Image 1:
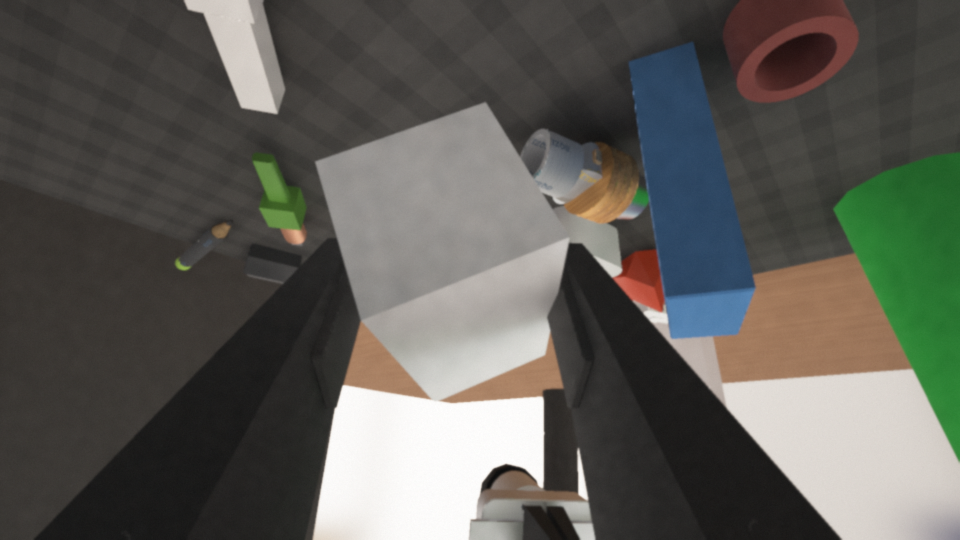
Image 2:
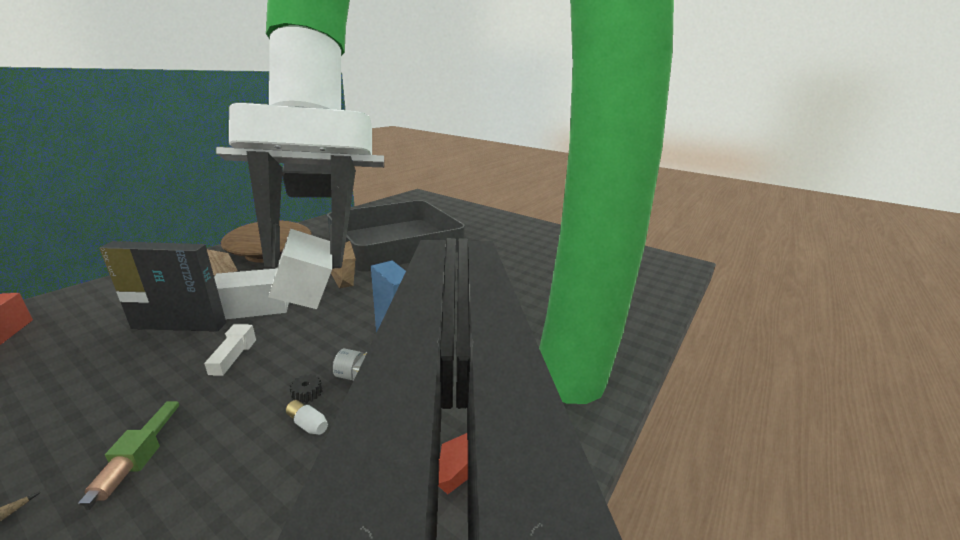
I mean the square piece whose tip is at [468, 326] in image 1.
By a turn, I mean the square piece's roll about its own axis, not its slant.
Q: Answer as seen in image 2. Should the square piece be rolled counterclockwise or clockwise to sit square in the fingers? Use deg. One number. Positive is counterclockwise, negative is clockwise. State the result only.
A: 22
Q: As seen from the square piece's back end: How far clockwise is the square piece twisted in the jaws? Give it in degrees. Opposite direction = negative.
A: -22
